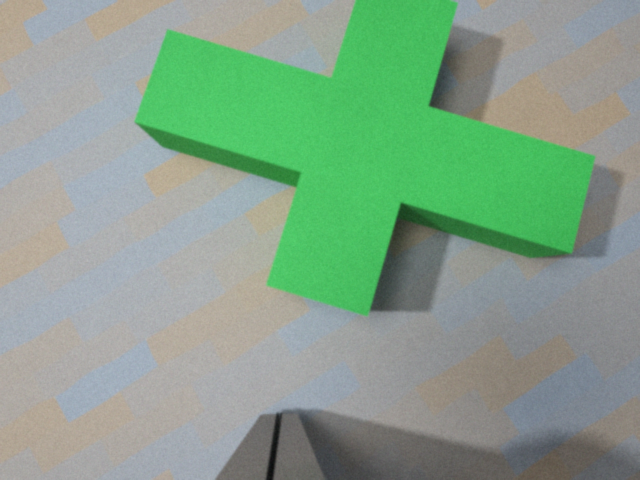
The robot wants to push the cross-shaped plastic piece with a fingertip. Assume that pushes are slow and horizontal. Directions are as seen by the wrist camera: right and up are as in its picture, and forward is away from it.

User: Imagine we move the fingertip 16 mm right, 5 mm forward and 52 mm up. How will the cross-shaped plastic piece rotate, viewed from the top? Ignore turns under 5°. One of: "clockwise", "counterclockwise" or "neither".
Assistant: neither

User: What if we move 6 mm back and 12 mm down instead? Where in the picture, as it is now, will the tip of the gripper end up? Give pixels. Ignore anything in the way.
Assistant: (277, 474)
